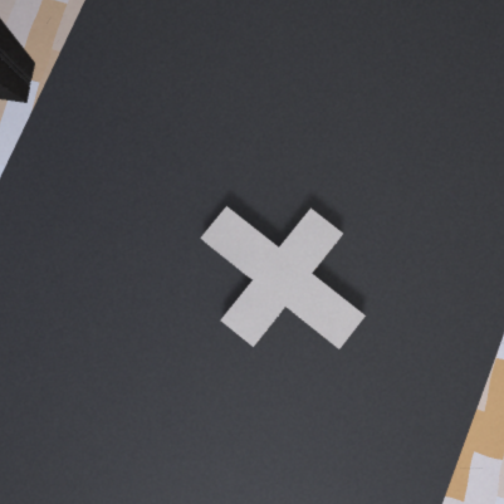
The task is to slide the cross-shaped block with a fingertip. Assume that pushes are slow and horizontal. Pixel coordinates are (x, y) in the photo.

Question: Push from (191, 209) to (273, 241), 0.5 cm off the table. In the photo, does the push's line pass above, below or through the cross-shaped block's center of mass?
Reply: Above it

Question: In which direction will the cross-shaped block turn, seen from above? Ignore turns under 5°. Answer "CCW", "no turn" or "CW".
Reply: CW
